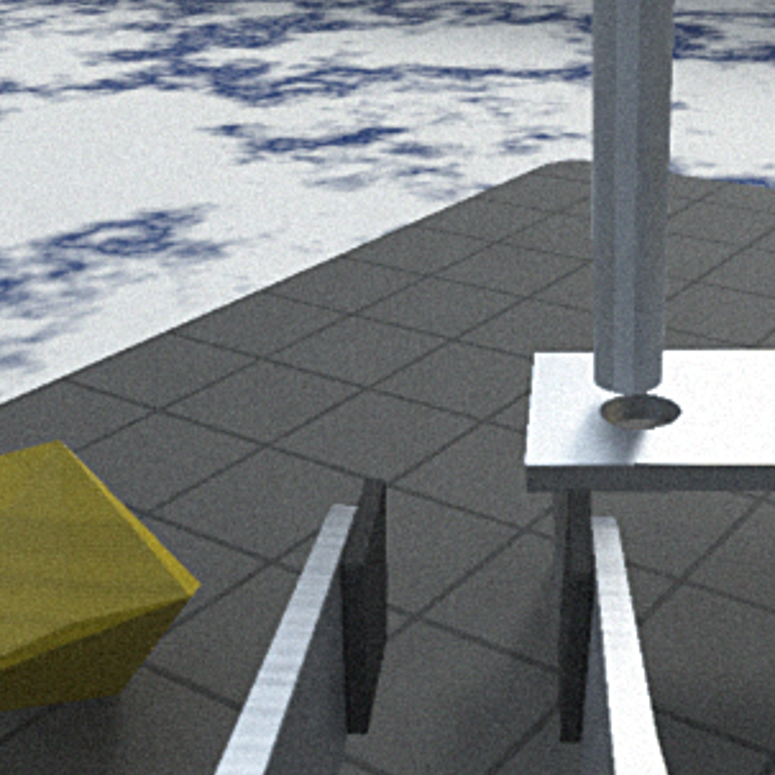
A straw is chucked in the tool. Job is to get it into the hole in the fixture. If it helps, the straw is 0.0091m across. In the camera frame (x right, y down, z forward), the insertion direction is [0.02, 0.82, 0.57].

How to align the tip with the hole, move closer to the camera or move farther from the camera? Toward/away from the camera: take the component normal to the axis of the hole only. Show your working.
Tip at (628, 379), hole at (640, 410)
Gap along the axis ≈ 2.7 mm
Pushed straight in, it lands at (627, 398)
Its miss has a component of 12.5 px farther from the camera
Scale that way ≈ 3.35 px/mm
Offset = 12.5 / 3.35 = 3.7 mm
Answer: closer

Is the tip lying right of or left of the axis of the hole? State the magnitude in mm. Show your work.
Tip at (628, 379), hole at (640, 410)
Gap along the axis ≈ 2.7 mm
Pushed straight in, it lands at (627, 398)
Its miss has a component of 13.3 px left
Scale that way ≈ 7.67 px/mm
Offset = 13.3 / 7.67 = 1.7 mm
Answer: left, 1.7 mm

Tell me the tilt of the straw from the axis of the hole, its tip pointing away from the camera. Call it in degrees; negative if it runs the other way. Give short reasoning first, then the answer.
Tip at (628, 379)
30 mm back along its center line: (631, 142)
If it were straight, that would be at (632, 141)
The difference has a component of 0.3 px closer to the camera
At about 2.24 px/mm, that's 0.3 / 2.24 = 0.1 mm
Its top leans asin(0.1 / 30) = 0° that way
Answer: 0

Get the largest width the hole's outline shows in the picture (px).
83 px

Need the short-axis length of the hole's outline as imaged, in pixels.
37 px

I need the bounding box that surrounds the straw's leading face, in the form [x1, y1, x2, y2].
[593, 365, 662, 394]

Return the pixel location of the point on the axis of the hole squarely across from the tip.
(641, 391)
